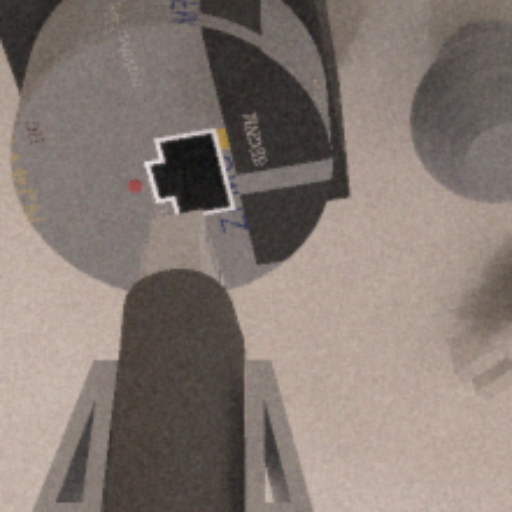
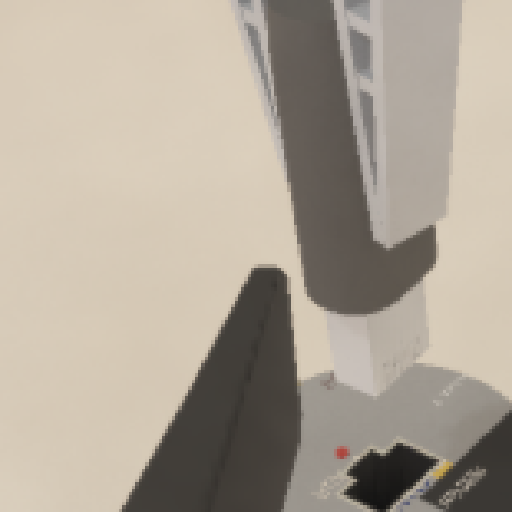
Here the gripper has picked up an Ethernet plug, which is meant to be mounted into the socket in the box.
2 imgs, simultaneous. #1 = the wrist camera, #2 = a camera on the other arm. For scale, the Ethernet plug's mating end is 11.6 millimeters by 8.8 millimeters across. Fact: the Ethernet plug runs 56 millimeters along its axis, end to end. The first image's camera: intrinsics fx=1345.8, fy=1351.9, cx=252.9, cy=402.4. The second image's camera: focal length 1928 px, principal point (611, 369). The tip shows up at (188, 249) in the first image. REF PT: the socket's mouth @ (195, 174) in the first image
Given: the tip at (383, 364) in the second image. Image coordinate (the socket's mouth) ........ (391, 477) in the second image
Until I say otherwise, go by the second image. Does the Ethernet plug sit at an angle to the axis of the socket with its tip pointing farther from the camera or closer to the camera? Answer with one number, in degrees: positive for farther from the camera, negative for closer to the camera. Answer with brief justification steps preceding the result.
Tip at (383, 364)
30 mm back along its center line: (359, 174)
If it were straight, that would be at (358, 173)
The difference has a component of 0.7 px closer to the camera
At about 4.78 px/mm, that's 0.7 / 4.78 = 0.1 mm
Its back end leans asin(0.1 / 30) = 0° that way
Answer: 0

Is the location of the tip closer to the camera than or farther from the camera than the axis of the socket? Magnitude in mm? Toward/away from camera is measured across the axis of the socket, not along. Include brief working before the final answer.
The second image: tip at (383, 364), socket at (391, 477)
The first image: tip at (188, 249), socket at (195, 174)
Let g be the gap along the axis, d the offset away from the second image's camera, and s the offset to the right in the second image
s ≈ 0.9 mm
In the second image it looks 14.6 mm out along the axis: 0.73 g + 0.69 d = 14.6
In the first image it looks 9.4 mm out along the axis: 0.56 g - 0.42 d - 0.71 s = 9.4
Solving: g = 18.8 mm, d = 1.2 mm
Answer: Farther, 1.2 mm

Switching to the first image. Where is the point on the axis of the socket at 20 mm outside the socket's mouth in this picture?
(191, 264)

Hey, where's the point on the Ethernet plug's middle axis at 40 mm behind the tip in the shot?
(179, 479)

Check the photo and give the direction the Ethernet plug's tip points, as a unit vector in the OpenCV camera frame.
[-0.01, -0.69, 0.73]

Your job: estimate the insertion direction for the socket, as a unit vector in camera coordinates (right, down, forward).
[0.00, -0.69, 0.72]

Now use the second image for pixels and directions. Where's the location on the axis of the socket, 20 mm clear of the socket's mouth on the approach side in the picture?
(376, 365)

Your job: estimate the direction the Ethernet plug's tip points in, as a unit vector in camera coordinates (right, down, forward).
[0.02, 0.75, 0.66]

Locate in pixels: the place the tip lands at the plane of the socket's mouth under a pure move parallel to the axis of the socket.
(397, 470)

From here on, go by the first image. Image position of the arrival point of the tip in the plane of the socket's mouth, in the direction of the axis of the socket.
(192, 166)
